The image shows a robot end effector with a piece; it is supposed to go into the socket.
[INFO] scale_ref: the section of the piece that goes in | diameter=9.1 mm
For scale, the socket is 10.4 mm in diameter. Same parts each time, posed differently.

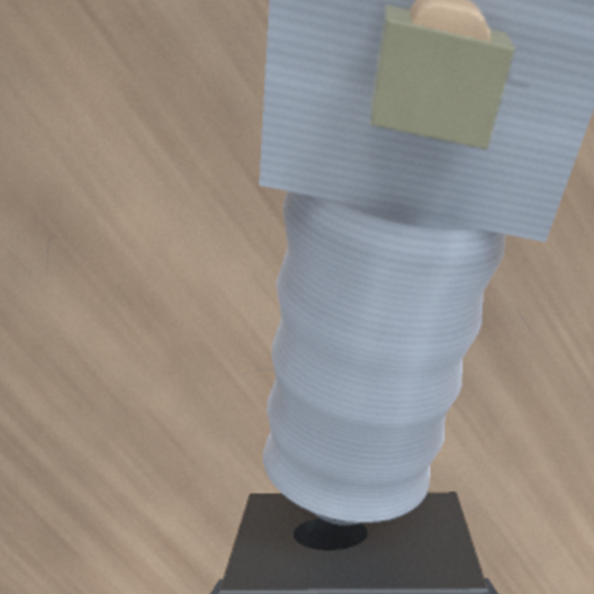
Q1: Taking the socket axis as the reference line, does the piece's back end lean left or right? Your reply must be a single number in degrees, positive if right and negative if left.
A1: 9
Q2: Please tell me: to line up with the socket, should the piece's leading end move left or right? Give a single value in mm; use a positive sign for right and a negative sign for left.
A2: -1
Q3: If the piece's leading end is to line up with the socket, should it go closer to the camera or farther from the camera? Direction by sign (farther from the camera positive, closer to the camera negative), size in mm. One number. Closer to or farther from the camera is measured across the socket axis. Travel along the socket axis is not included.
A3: -1

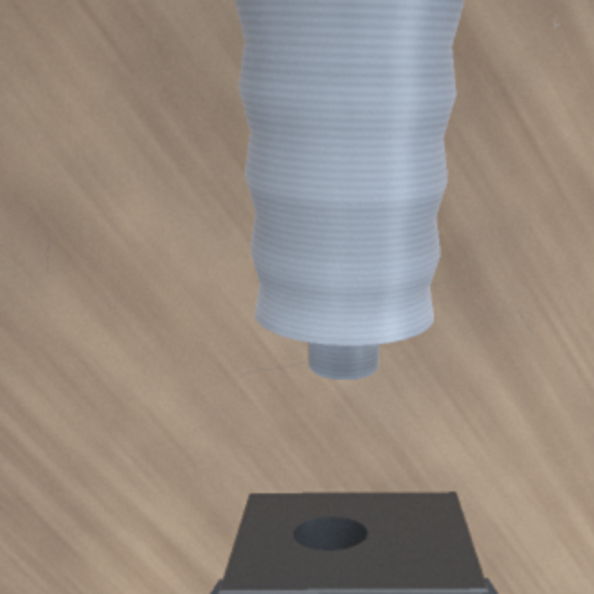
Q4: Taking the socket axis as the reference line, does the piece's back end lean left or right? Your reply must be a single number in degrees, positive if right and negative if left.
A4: 2
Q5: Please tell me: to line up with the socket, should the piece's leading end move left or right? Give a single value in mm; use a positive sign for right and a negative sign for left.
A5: -2
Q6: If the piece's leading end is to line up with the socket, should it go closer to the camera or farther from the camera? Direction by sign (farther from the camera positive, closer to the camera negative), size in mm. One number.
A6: -6

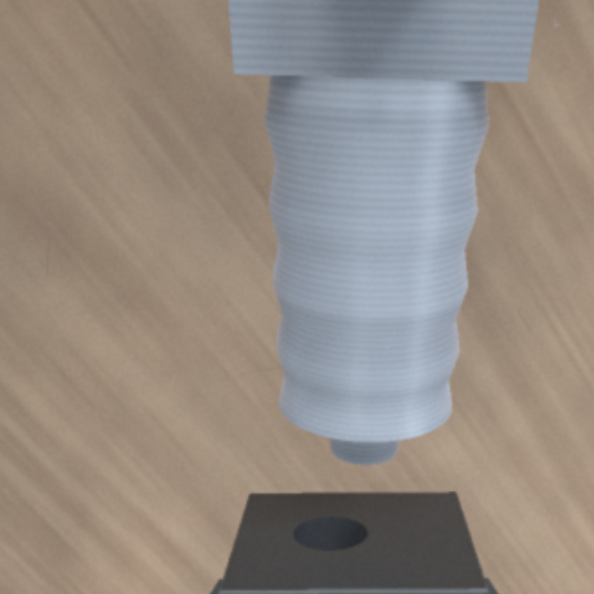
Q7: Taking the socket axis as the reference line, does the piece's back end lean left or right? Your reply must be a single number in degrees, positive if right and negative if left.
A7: 2
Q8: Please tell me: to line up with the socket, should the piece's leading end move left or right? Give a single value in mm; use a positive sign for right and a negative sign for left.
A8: -5
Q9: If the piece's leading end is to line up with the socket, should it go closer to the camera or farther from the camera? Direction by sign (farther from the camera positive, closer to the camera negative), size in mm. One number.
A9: -2

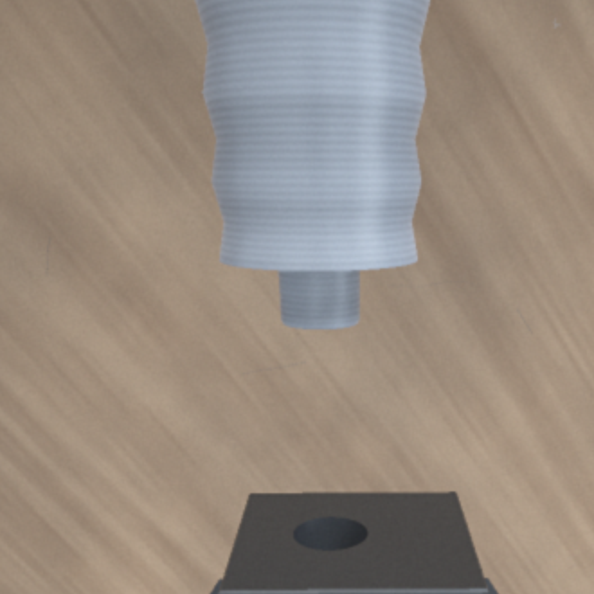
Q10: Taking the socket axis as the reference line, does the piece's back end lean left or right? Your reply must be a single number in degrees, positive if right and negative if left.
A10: 0
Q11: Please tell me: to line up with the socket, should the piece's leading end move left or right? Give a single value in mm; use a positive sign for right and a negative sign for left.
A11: 1
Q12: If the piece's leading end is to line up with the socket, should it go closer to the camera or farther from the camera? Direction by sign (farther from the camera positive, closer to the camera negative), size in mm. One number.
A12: 0

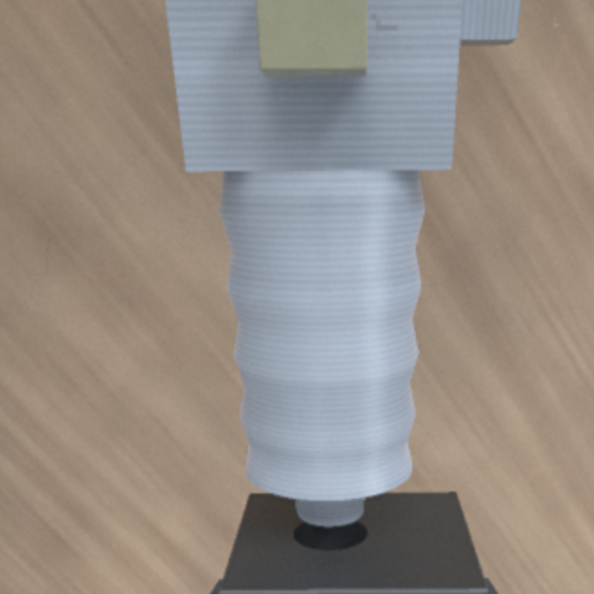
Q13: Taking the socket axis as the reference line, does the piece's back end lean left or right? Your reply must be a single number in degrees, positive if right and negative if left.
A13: 0
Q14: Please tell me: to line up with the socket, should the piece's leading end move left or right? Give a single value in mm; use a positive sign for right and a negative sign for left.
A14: 0
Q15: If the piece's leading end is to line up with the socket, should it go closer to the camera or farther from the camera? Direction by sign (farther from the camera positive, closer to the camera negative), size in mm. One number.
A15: 0

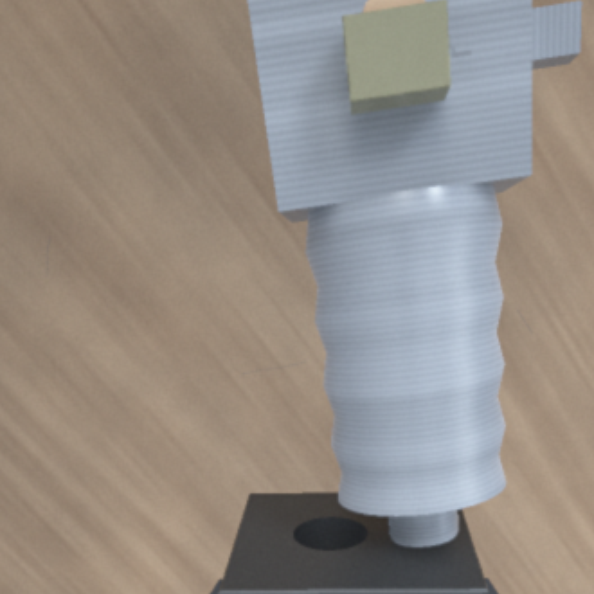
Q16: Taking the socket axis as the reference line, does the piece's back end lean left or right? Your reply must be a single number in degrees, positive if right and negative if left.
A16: -7
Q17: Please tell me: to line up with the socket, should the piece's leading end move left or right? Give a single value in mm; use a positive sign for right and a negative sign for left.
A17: -13
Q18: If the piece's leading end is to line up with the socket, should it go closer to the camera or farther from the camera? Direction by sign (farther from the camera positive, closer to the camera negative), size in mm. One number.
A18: 2

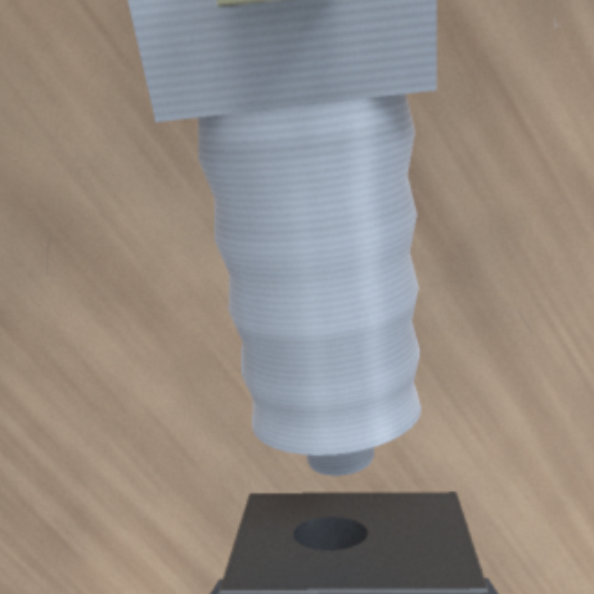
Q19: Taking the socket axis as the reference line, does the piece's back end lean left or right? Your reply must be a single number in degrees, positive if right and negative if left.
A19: -5
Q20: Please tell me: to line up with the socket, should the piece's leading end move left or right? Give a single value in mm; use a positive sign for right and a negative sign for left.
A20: -2
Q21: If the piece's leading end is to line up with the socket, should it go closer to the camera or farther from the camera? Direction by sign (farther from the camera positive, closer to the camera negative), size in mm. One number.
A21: -3

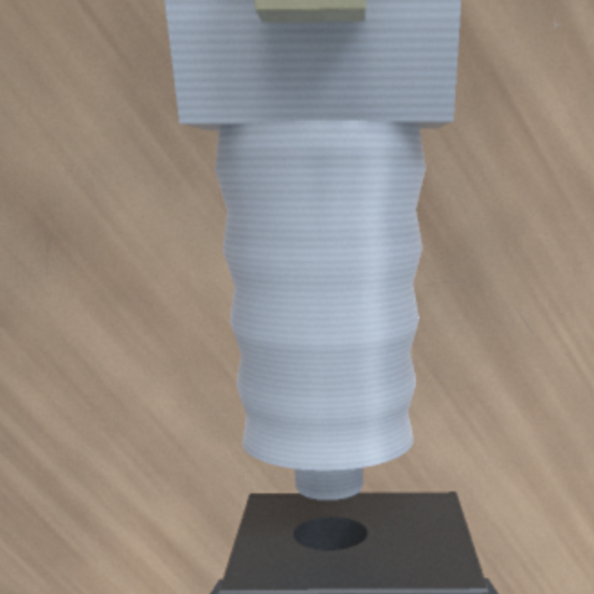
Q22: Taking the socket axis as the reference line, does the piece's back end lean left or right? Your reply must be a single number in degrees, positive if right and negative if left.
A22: 0
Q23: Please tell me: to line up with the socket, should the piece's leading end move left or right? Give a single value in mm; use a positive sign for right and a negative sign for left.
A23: 0
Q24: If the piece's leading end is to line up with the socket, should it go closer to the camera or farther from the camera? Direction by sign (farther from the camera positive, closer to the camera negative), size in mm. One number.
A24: 0
